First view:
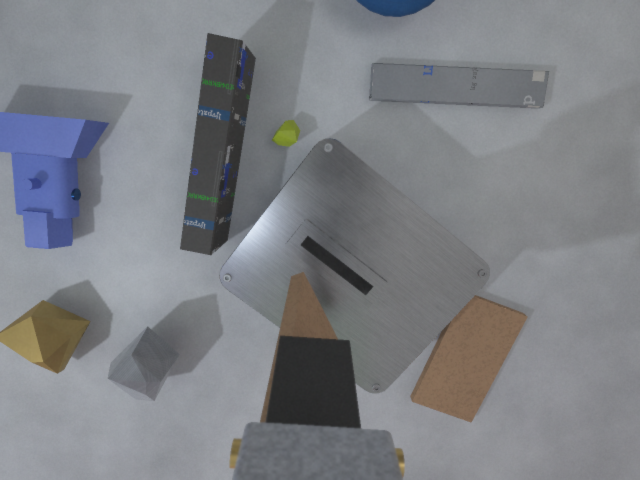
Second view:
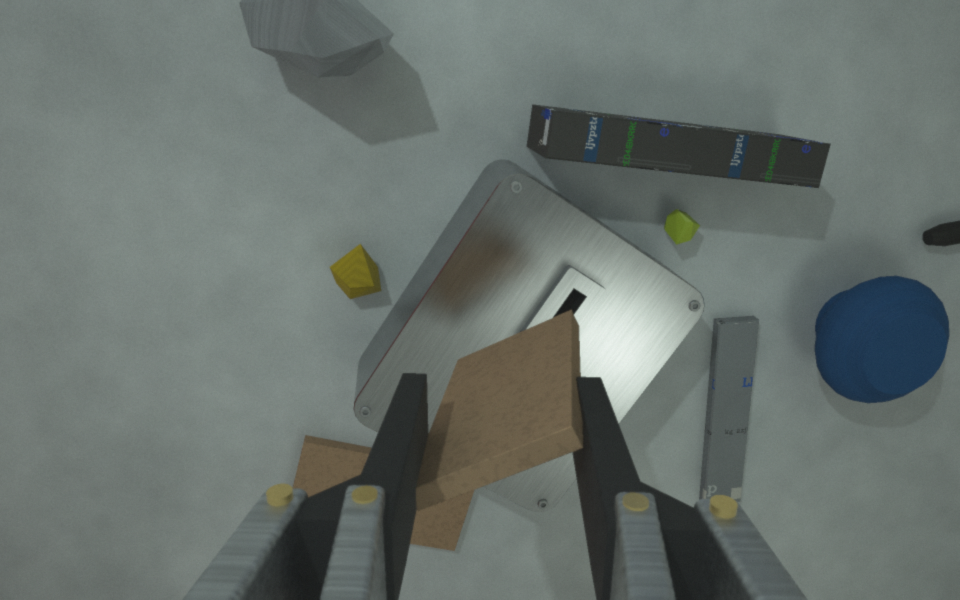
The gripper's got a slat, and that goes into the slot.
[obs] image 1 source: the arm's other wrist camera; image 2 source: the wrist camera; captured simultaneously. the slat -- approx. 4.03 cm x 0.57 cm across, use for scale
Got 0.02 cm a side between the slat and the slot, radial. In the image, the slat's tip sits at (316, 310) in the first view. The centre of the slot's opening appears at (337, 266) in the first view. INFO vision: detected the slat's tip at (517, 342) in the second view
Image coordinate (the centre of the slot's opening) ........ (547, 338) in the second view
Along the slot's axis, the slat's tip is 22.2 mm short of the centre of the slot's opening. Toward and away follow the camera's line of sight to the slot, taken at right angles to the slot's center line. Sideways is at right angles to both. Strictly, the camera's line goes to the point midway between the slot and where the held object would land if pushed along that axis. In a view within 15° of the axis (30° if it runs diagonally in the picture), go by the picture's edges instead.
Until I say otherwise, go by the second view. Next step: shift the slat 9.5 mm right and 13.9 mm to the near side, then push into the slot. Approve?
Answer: No. That move goes the wrong way. Swing the slat's back end 12.1 degrees right and 6.9 degrees to the far side, pivoting on its tip. Roll it 28.7 degrees counterclockwise, as seen from its back end. Shift the slat 9.5 mm right and 13.9 mm to the far side. Then push it straight in.
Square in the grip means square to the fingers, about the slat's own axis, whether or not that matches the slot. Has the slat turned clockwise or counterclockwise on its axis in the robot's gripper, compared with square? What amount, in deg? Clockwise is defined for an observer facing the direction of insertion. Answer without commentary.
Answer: 27.8 degrees counterclockwise
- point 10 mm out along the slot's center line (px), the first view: (337, 272)
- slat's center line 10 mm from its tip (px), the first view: (315, 325)
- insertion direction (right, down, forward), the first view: [0.02, -0.22, 0.97]
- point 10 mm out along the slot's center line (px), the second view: (553, 349)
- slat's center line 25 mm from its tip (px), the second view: (511, 374)
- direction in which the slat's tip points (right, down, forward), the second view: [0.12, -0.31, 0.94]
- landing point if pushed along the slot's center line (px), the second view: (506, 318)
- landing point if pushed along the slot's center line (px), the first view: (317, 293)
